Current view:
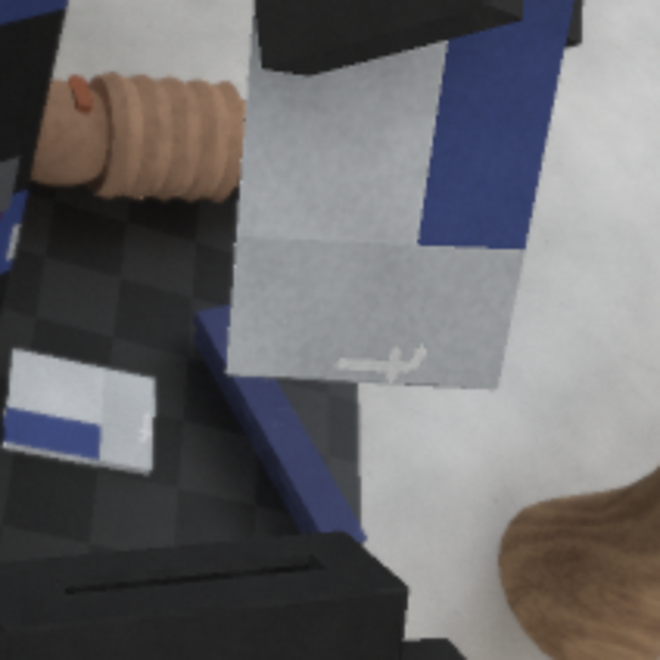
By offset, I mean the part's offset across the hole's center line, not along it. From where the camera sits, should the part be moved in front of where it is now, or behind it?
in front

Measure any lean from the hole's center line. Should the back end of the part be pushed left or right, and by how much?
Left, 3°

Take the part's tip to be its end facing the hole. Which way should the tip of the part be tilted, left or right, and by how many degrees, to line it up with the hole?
Right, 3 degrees

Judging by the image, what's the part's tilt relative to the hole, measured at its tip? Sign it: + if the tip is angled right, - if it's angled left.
-3°

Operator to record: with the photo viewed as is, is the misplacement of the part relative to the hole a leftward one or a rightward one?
Rightward

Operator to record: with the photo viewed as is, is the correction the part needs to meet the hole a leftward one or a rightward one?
Leftward
